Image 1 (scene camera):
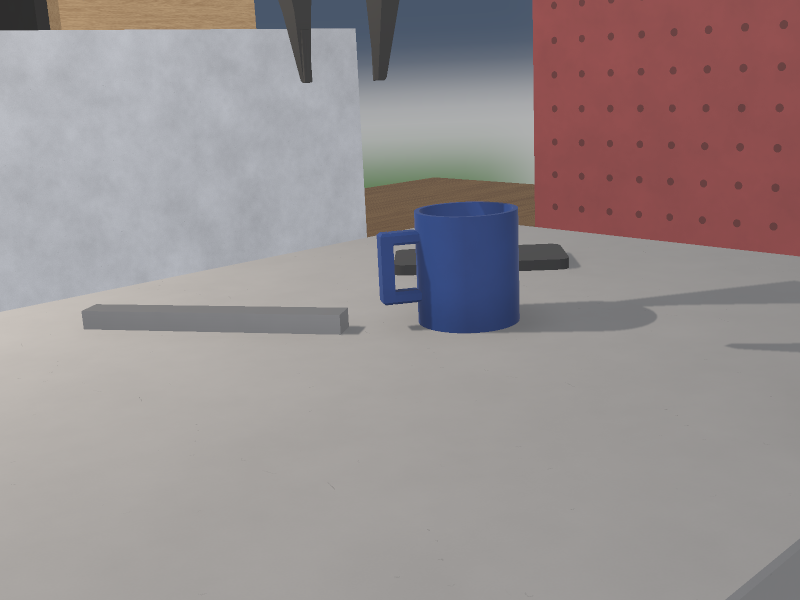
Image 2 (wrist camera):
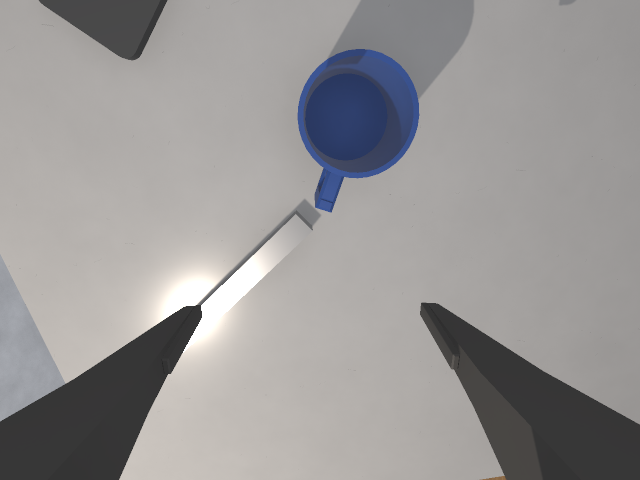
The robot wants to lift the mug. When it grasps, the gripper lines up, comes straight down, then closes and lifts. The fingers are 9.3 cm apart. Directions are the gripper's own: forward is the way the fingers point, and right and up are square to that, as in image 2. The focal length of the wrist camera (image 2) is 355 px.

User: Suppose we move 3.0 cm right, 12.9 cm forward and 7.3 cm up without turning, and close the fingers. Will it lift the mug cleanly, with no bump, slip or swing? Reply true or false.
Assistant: true
